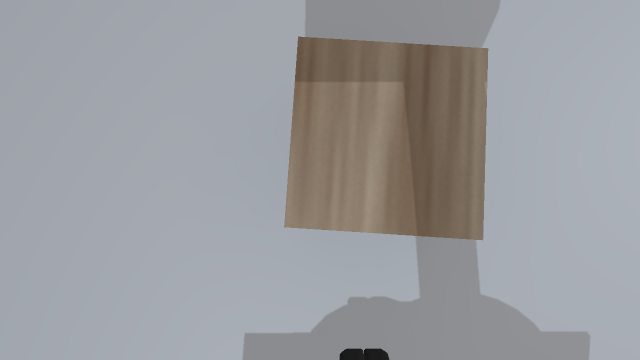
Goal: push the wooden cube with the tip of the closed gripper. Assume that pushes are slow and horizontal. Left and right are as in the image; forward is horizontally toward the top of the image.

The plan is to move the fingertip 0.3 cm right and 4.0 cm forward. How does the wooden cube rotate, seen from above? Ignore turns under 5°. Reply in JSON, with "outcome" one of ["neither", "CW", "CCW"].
{"outcome": "neither"}

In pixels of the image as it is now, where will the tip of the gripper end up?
[372, 184]

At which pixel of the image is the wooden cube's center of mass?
[376, 152]

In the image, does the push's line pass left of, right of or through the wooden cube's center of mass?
Through it
